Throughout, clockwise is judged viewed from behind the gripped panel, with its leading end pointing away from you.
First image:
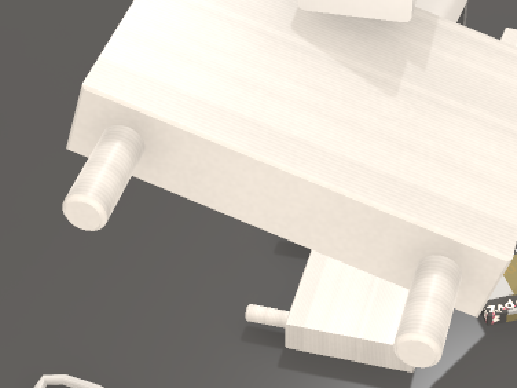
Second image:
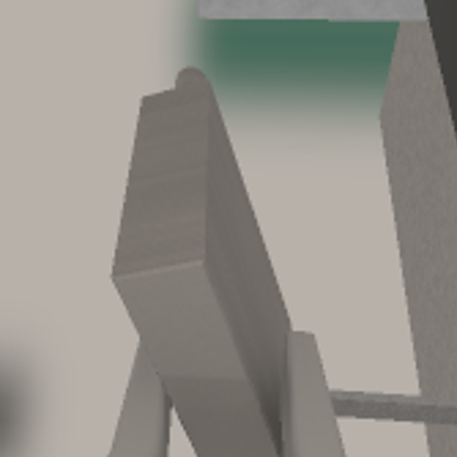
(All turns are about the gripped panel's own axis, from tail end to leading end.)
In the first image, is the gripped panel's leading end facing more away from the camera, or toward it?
Toward
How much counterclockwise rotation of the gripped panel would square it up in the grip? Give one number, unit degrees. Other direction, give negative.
-17
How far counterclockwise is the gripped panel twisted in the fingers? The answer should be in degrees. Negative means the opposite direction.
17
